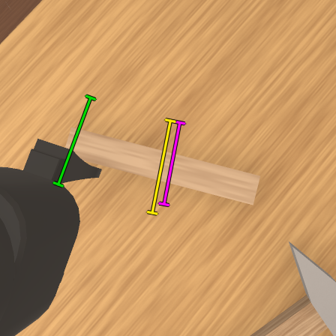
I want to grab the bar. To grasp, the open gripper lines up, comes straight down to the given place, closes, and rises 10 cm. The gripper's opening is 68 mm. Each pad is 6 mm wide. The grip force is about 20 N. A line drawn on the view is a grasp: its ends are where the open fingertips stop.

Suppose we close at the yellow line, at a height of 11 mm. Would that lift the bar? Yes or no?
Yes
